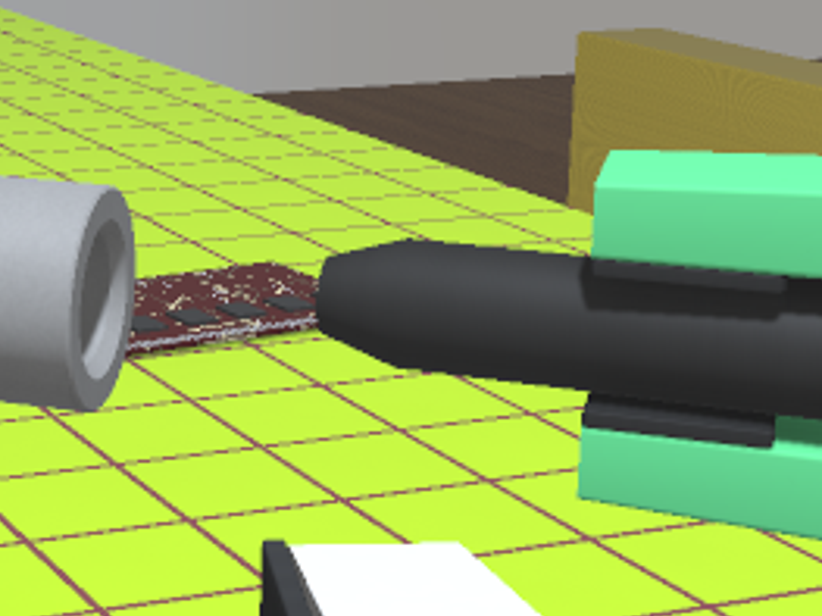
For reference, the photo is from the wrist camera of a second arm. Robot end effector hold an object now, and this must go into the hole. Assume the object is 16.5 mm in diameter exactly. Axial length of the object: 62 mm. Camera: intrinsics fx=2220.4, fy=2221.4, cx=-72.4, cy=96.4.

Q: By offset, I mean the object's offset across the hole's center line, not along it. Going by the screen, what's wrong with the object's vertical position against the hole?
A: It's high
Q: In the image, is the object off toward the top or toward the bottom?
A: Top
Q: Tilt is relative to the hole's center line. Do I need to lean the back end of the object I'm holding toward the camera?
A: No.
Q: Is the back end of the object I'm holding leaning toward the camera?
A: Yes.
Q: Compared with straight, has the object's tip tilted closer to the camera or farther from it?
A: Farther from the camera.
